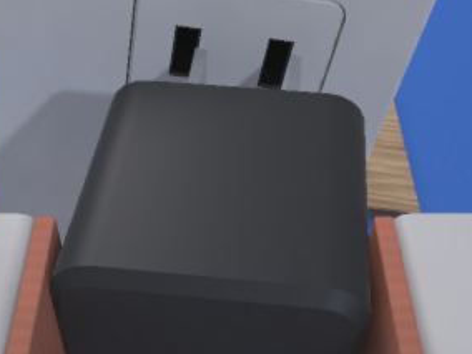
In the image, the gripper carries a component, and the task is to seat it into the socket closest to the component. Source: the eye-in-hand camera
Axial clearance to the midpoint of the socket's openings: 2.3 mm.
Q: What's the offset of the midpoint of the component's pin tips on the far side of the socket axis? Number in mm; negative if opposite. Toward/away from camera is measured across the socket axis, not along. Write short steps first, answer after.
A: Leading end at [248, 69], socket at [230, 58]
Gap along the axis ≈ 2.3 mm
Pushed straight in, it lands at [247, 59]
Its miss has a component of 1.9 px away from the camera
Scale that way ≈ 5.96 px/mm
Offset = 1.9 / 5.96 = 0.3 mm
Answer: +0.3

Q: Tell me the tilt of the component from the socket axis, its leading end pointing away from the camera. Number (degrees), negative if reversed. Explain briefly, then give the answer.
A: If it were straight, the component would be seen about 37° from end-on
It's seen about 36° from end-on
Its tail end leans 37 - 36 = 1° toward the camera, so its leading end points away from the camera
Answer: +1

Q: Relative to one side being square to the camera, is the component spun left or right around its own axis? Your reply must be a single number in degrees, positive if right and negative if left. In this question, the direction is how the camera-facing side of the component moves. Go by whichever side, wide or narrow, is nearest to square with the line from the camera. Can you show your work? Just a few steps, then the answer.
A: Across its leading end, its midline runs from [196, 66] to [300, 73]
Square to the camera, that would run from [196, 62] to [299, 77]
So it's rolled about 5° left
Answer: -5

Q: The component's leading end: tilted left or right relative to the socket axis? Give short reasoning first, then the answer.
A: Leading end at [248, 69]
30 mm back along its center line: [224, 231]
If it were straight, that would be at [256, 235]
The difference has a component of 31.4 px left
At about 9.16 px/mm, that's 31.4 / 9.16 = 3.4 mm
Its tail end leans asin(3.4 / 30) = 7° that way, so its leading end points right
Answer: right

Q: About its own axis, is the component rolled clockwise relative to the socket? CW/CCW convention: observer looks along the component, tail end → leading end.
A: no

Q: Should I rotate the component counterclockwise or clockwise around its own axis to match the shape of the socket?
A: clockwise

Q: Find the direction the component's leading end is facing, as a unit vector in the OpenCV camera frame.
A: [0.12, -0.71, 0.69]
